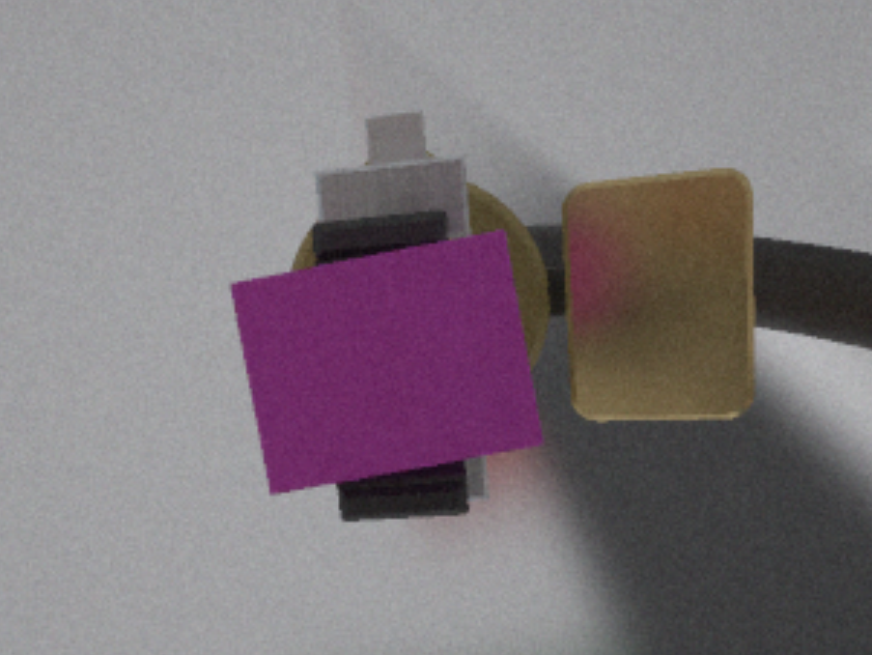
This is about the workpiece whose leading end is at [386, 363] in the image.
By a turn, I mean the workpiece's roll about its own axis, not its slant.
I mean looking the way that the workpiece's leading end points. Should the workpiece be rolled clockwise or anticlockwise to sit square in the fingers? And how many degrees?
Anticlockwise, 5.3°
